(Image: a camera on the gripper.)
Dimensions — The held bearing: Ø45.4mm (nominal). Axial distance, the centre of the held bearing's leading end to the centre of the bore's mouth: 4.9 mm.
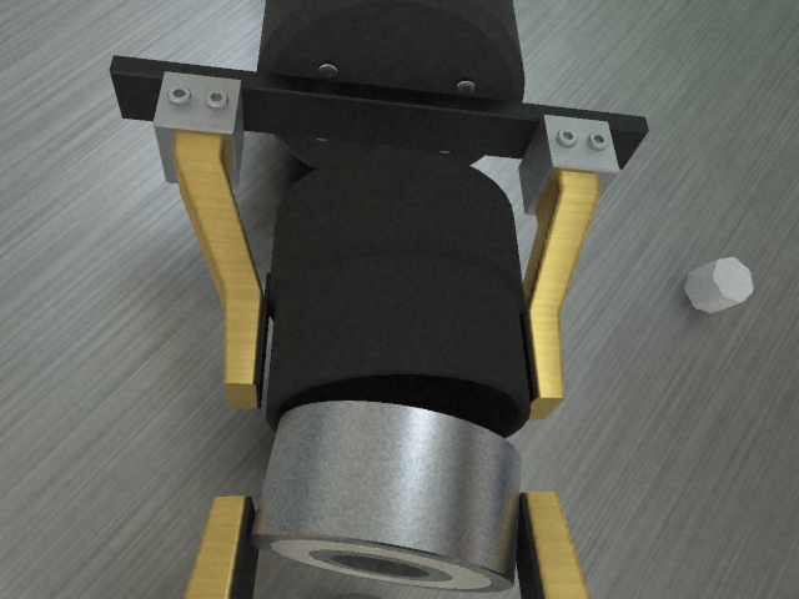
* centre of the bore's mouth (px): (398, 422)
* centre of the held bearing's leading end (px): (398, 448)
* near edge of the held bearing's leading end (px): (397, 404)
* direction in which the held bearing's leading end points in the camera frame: [0.15, -0.86, 0.49]
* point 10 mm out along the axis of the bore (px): (399, 475)
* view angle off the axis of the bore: 70.9 degrees
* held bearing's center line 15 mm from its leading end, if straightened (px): (400, 531)
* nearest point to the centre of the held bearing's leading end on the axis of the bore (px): (398, 448)
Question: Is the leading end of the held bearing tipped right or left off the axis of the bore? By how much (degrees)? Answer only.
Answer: 9.8 degrees right
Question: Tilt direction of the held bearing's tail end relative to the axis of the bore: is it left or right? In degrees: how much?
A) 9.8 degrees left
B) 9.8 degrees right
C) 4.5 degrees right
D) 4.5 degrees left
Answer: A
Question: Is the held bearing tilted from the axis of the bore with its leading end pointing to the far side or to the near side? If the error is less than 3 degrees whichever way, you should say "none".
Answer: none
